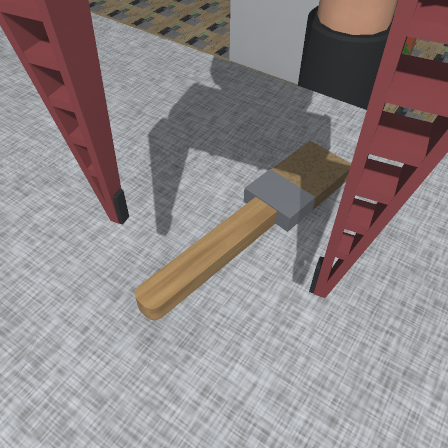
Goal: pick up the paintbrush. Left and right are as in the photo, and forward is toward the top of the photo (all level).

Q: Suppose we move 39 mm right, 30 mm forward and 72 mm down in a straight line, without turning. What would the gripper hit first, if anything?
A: The paintbrush
